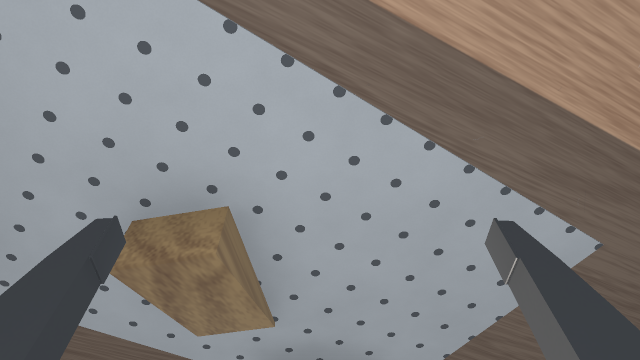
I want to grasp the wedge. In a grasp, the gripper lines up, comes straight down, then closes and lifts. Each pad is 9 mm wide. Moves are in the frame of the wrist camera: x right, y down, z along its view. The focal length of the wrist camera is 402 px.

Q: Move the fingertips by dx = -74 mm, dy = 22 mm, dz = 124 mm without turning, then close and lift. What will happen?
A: It's held firmly, and lifts cleanly.

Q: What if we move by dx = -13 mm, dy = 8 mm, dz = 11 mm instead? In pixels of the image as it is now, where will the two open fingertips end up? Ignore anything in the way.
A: [96, 252] and [430, 253]

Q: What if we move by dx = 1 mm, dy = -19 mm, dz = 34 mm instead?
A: [173, 161] and [451, 164]

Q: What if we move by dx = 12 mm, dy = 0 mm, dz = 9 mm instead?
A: [180, 225] and [517, 226]

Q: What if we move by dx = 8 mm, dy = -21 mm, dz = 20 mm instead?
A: [178, 155] and [485, 158]

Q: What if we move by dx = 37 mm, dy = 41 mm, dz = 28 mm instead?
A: [273, 343] and [561, 342]

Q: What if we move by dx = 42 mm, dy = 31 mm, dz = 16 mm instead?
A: [287, 326] and [604, 326]
